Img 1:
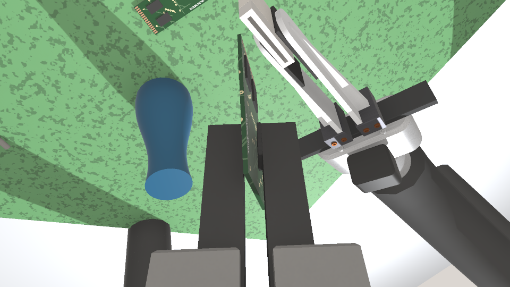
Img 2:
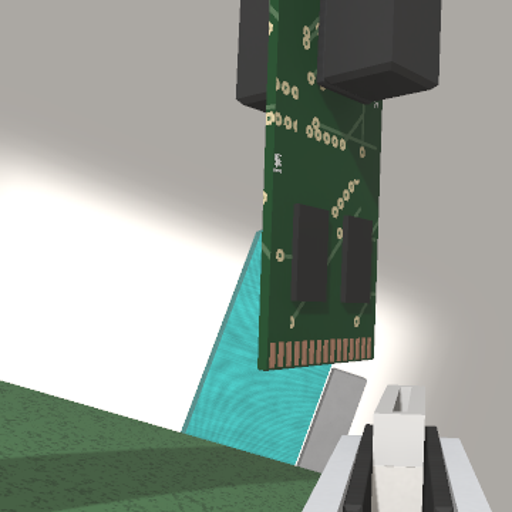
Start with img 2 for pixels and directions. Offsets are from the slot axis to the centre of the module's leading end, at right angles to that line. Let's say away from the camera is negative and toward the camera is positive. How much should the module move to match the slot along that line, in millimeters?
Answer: +1.7 mm
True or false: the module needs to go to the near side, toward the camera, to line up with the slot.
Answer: True
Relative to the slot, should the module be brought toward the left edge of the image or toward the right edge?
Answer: It should be brought toward the right edge.
